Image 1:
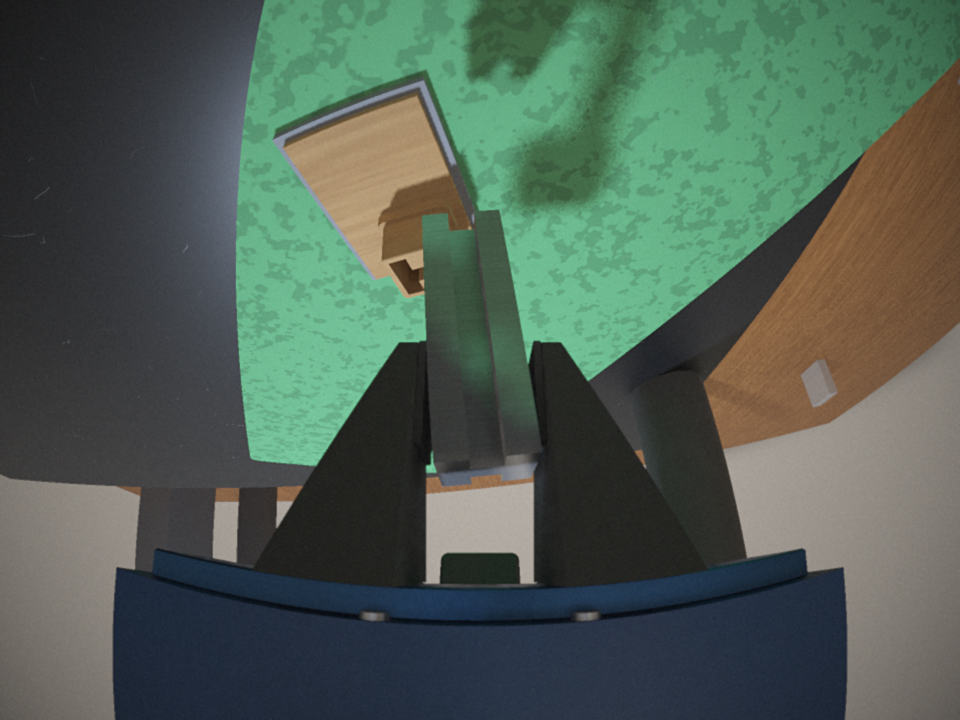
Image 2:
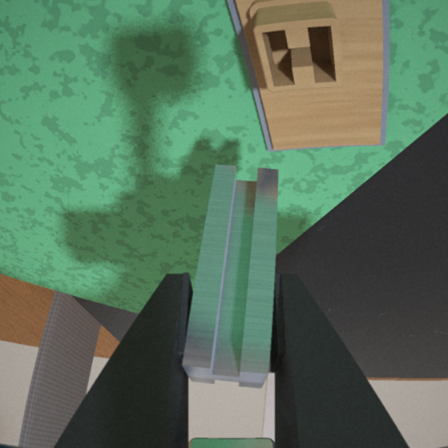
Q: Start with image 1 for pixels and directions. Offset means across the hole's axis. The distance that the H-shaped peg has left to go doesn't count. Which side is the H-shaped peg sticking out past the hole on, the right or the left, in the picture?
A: right
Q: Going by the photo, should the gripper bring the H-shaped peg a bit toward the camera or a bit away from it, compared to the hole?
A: A bit away from the camera, 37.8 mm.
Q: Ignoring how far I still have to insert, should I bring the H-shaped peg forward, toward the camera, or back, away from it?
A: I should bring it back.
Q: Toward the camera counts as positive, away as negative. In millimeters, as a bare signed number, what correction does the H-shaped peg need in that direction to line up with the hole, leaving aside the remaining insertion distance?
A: -37.8
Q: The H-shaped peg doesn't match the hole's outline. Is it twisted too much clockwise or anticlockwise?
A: clockwise
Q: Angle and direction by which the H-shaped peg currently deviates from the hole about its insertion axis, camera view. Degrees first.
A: 14° clockwise
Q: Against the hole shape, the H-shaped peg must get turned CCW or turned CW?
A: CCW
